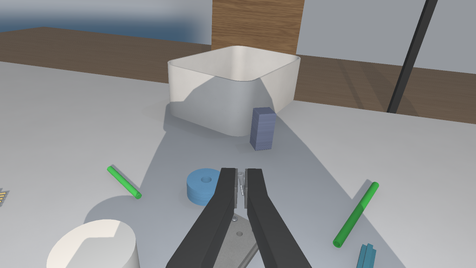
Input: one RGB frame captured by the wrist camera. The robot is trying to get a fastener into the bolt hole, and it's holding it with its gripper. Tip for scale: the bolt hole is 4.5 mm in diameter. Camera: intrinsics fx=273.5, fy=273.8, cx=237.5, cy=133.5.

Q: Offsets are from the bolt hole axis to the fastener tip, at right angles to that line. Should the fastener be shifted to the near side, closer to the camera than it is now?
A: Yes
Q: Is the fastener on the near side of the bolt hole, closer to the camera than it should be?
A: No
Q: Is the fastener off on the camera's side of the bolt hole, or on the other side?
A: the other side
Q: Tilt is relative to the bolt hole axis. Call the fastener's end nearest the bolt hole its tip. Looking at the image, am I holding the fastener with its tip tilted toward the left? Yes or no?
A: No
